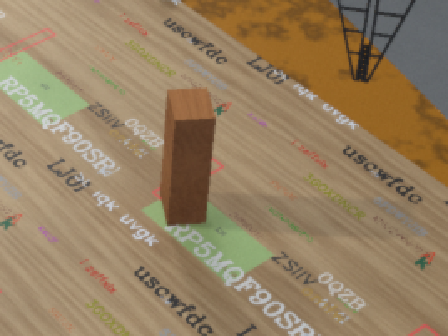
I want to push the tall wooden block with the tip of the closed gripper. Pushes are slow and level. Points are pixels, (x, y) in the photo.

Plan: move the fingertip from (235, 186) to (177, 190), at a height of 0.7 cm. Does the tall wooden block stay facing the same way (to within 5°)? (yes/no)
no
